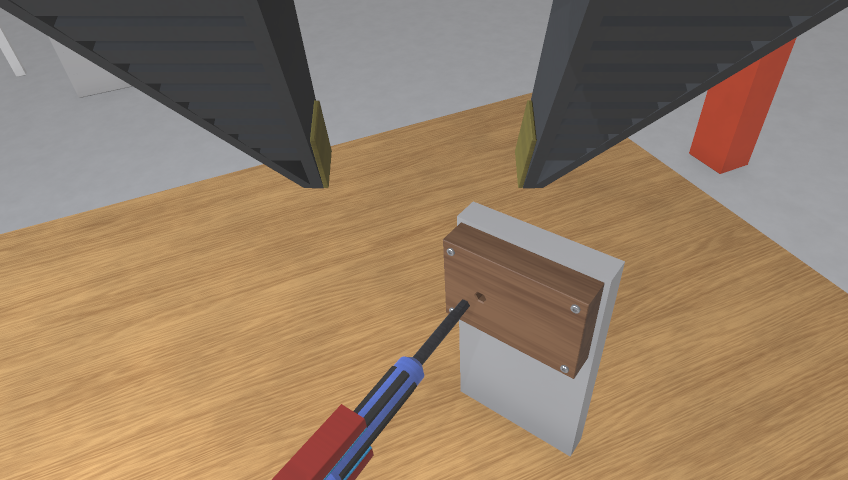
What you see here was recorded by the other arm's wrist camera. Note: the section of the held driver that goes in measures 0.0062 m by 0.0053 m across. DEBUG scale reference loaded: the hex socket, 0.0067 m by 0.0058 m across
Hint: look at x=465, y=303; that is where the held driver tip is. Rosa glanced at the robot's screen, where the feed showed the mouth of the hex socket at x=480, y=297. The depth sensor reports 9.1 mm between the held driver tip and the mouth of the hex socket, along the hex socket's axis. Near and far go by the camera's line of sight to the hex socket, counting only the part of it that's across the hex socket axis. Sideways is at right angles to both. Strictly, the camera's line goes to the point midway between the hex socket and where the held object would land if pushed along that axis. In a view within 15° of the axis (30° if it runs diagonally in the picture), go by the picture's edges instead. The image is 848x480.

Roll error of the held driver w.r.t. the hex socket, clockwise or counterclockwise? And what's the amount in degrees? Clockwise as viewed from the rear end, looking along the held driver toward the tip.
Can't tell exactly from this view: somewhere between 14° clockwise and 22° counterclockwise. I'd look again from closer, or from another side.
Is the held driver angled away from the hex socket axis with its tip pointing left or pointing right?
Left
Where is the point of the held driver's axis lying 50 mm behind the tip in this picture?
x=410, y=370
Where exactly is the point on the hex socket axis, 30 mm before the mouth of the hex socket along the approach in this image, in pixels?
x=447, y=333
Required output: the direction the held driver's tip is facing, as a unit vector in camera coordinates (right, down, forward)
[0.57, -0.58, 0.58]
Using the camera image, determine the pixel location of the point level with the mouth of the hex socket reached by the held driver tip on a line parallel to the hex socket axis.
x=474, y=292
